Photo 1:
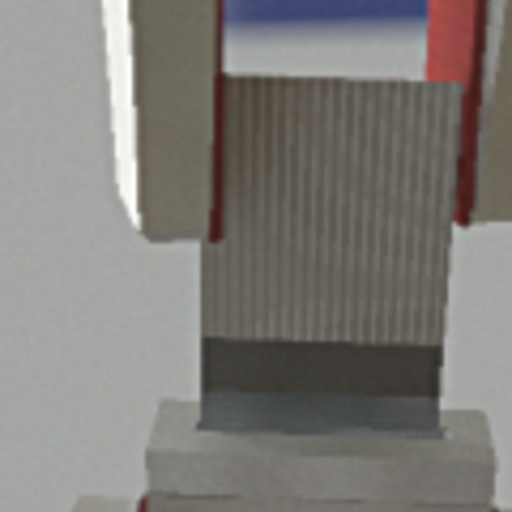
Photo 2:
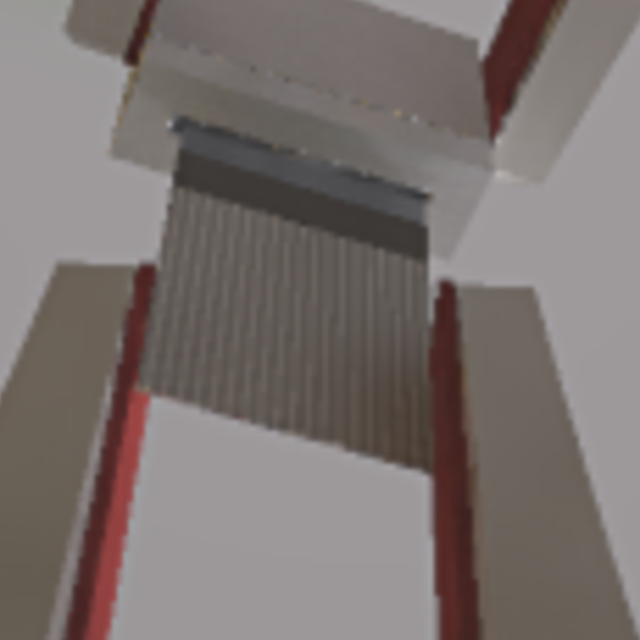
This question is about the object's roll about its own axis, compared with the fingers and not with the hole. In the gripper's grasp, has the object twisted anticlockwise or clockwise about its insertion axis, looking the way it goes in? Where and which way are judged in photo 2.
Clockwise
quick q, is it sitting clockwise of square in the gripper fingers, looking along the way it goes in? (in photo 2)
yes
